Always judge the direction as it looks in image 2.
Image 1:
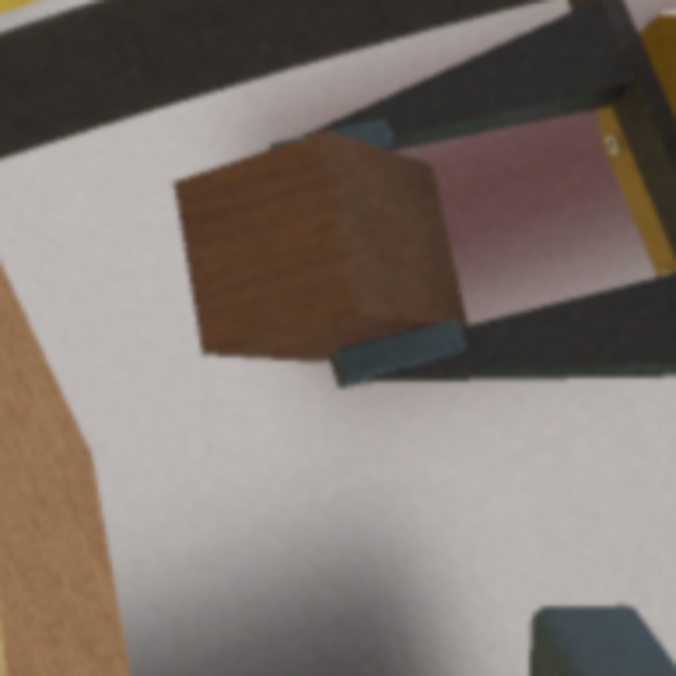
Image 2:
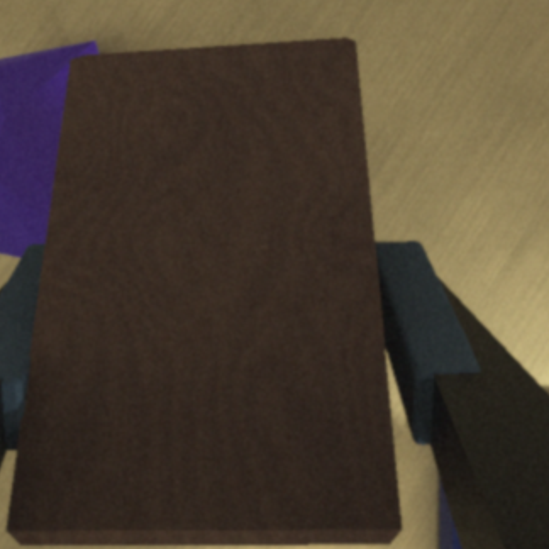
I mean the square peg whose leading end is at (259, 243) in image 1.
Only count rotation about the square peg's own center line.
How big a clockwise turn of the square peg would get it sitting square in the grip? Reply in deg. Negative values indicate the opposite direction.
7

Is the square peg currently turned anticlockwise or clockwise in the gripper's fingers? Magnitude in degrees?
Anticlockwise, 7 degrees
